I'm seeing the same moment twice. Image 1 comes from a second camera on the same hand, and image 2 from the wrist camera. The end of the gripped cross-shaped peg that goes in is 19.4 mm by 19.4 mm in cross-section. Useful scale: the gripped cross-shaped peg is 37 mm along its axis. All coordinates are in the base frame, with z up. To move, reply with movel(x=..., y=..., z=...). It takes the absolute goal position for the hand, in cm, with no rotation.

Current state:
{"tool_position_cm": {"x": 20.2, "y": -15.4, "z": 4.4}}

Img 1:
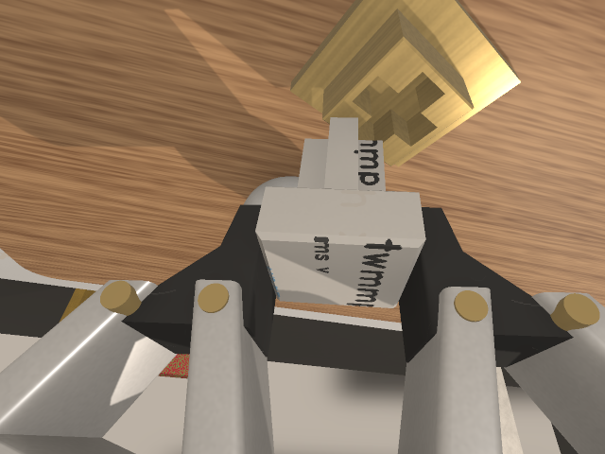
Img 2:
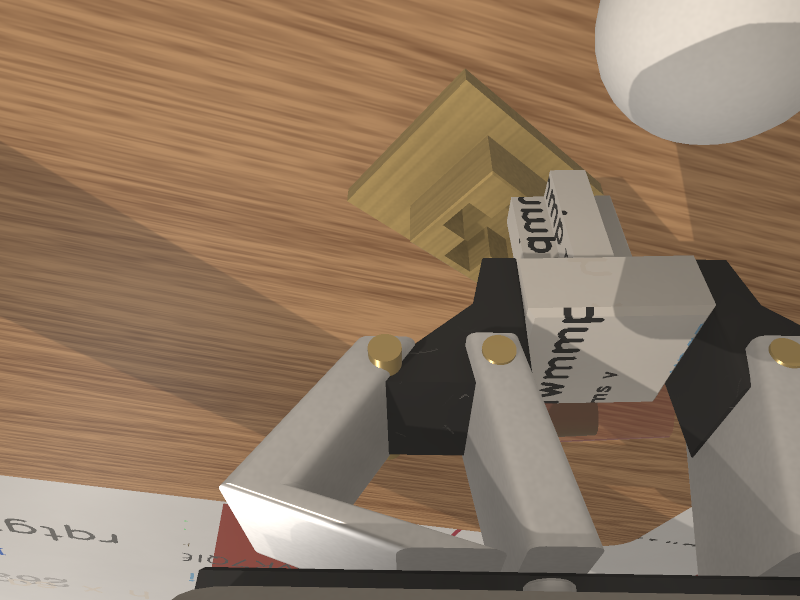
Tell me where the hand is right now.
{"x": 20.2, "y": -15.4, "z": 4.4}
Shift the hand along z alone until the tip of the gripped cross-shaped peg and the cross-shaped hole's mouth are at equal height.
movel(x=20.2, y=-15.4, z=4.3)
